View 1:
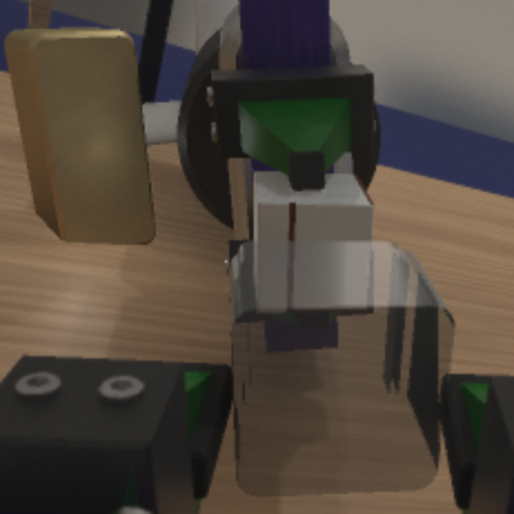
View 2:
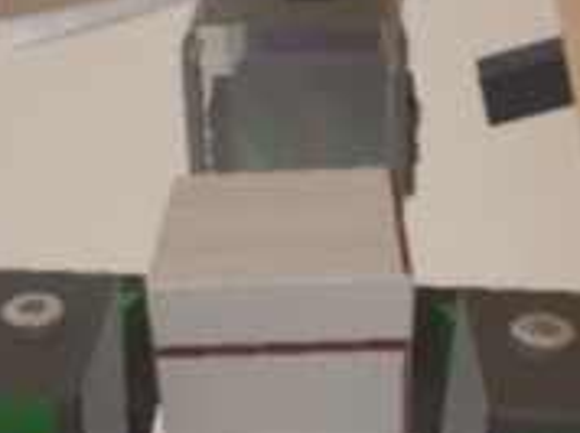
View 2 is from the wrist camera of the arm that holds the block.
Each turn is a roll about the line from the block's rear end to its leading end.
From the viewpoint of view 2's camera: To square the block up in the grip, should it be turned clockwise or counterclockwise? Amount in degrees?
5° clockwise
